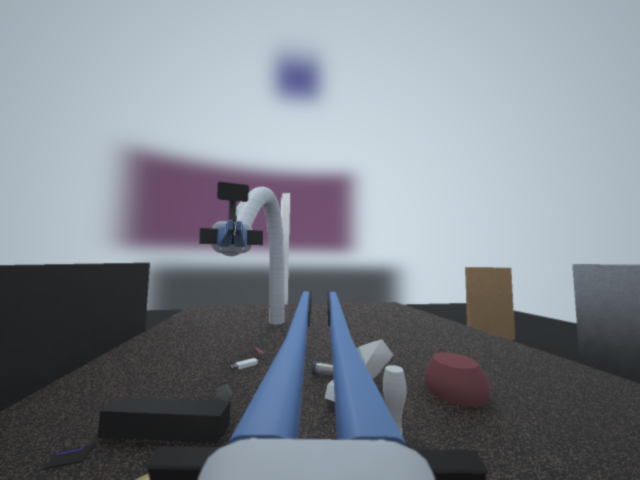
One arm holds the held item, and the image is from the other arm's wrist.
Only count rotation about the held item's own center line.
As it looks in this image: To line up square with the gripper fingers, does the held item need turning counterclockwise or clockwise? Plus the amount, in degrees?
7 deg counterclockwise
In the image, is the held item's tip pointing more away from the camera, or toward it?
toward
